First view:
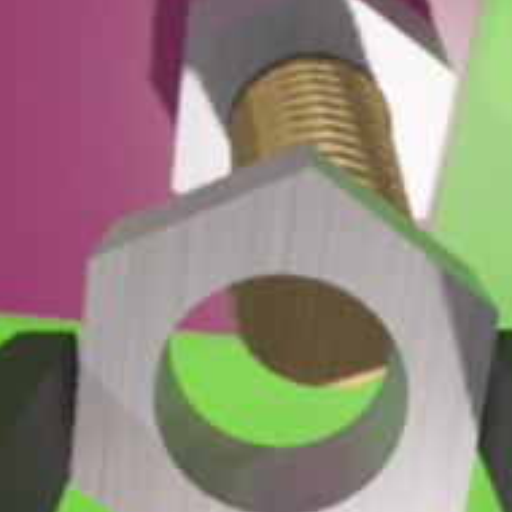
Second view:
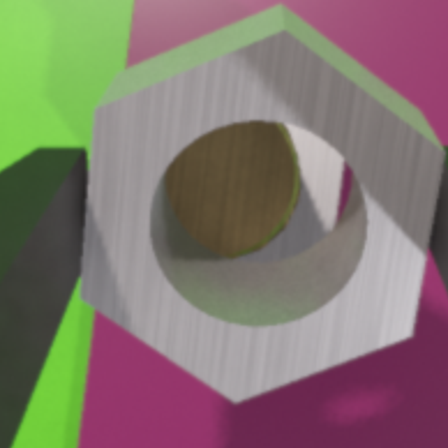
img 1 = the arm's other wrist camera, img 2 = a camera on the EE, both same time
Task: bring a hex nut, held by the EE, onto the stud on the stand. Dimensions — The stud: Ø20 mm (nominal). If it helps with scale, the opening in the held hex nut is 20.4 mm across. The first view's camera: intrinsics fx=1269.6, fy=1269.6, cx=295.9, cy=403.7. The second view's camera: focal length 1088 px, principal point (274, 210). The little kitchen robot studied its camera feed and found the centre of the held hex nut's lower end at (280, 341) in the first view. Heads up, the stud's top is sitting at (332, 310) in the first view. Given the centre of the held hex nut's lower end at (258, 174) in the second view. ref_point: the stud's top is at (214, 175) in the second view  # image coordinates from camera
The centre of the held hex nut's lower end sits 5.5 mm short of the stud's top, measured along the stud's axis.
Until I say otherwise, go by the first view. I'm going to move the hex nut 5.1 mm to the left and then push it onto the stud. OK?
No. That move goes the wrong way. Tilt the hex nut's back end 18° away from the viewer, pivoting on its leading end. Shift the hex nut 5.1 mm to the right. Then push it straight on.
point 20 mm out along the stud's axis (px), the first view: (347, 436)
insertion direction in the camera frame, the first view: [-0.04, -0.59, 0.81]
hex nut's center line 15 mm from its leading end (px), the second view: (258, 219)
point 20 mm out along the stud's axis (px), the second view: (200, 171)
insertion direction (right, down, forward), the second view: [0.01, -0.01, 1.00]
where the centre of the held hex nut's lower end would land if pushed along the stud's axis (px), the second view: (260, 175)
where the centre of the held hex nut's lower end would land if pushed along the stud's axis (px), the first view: (278, 310)
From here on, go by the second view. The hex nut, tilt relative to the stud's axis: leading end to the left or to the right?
left
